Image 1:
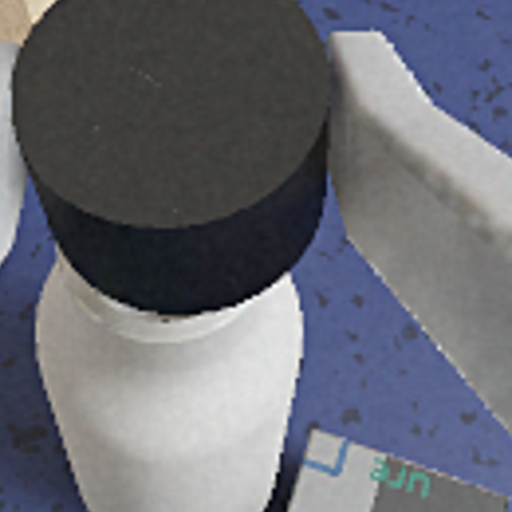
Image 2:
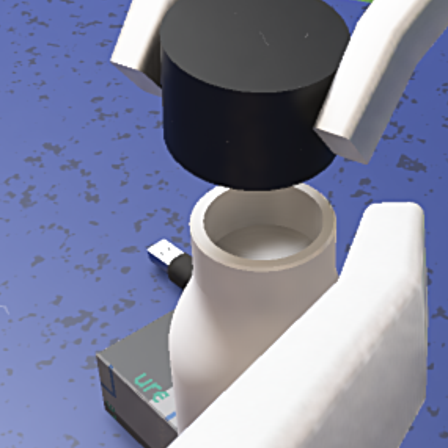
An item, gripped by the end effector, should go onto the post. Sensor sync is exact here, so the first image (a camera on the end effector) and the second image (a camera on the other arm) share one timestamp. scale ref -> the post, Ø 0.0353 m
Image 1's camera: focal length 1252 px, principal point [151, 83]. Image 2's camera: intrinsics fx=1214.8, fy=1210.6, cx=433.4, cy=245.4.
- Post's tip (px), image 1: [163, 237]
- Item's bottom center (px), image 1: [184, 184]
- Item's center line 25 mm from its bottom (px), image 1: [169, 93]
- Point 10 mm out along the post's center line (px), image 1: [162, 210]
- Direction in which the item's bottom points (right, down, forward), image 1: [0.10, 0.53, 0.84]
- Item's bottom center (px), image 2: [253, 132]
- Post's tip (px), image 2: [263, 219]
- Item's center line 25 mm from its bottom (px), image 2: [256, 44]
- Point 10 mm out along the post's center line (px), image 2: [262, 187]
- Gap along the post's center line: 23.4 mm
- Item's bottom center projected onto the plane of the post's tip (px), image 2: [255, 209]
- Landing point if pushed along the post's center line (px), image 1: [185, 250]
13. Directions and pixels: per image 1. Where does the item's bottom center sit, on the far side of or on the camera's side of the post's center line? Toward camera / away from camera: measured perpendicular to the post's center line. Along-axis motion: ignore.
Camera's side
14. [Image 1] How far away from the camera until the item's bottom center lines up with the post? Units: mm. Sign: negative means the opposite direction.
2.4
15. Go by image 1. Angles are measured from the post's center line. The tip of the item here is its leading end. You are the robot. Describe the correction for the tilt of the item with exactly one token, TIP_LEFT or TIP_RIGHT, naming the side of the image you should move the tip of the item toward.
TIP_LEFT
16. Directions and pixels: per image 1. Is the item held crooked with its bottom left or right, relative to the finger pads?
Right
